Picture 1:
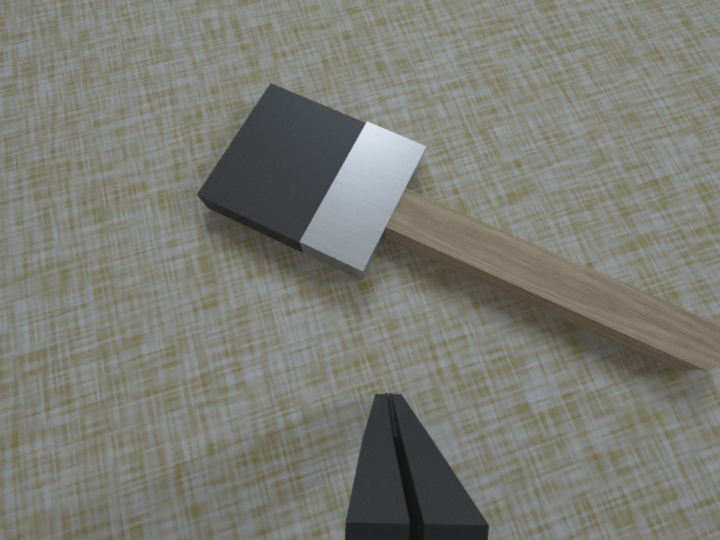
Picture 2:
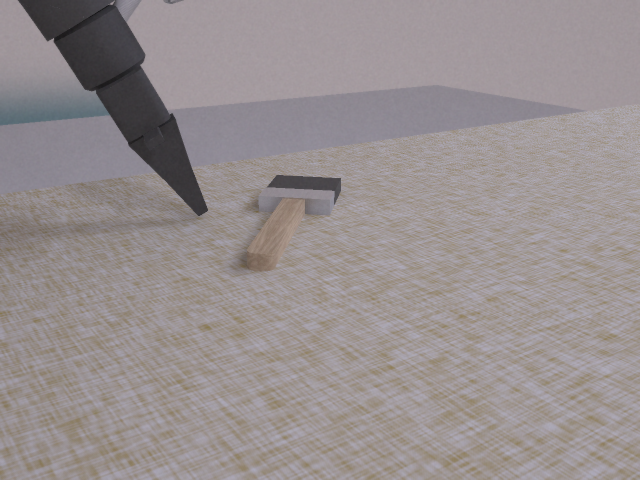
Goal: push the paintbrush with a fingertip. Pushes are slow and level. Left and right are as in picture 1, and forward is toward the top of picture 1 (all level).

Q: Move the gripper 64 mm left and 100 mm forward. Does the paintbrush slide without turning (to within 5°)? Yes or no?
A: No
